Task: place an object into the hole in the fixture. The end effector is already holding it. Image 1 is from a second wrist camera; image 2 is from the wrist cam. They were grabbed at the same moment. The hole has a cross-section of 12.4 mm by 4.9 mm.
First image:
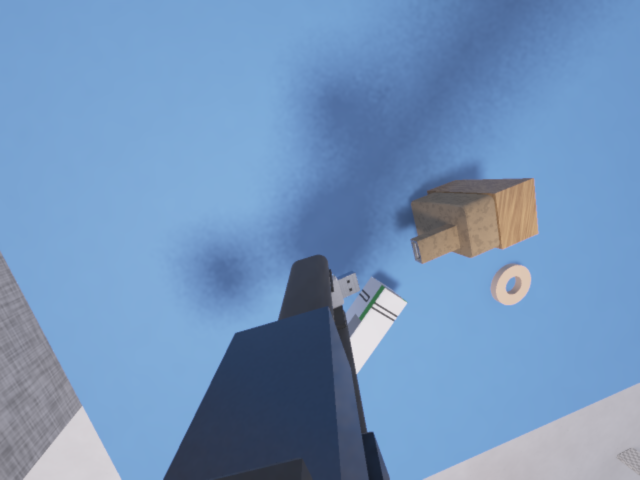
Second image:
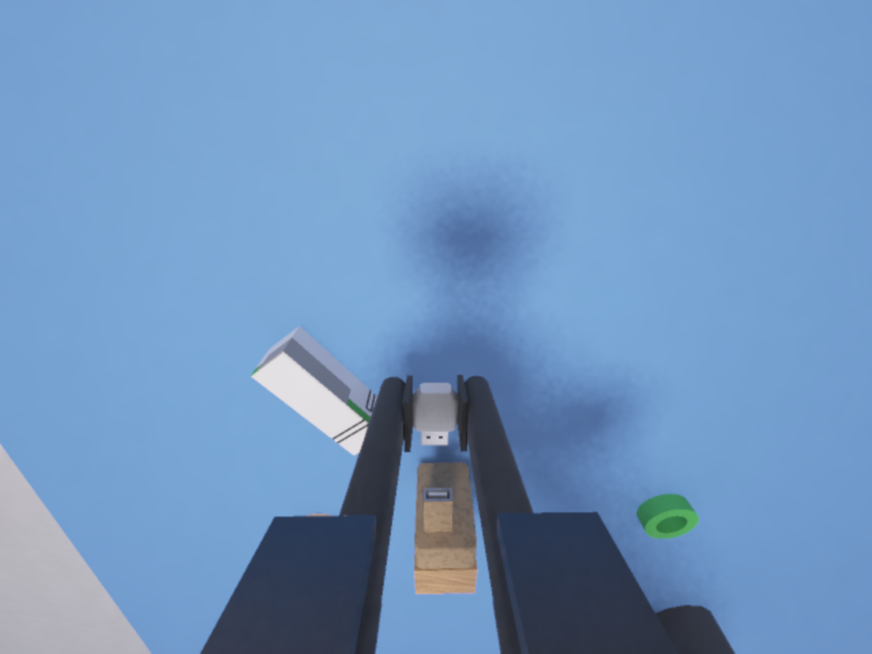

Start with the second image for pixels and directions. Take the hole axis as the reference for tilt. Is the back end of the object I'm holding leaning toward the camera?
Yes.
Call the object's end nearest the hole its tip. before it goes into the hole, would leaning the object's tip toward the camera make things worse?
no
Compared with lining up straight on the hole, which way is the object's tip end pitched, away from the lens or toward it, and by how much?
Away from the lens, 6.2°
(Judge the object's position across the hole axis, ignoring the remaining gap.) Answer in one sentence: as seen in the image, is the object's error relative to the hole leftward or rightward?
Its error is leftward.
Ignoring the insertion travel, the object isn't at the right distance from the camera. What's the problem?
It's too close to the camera.
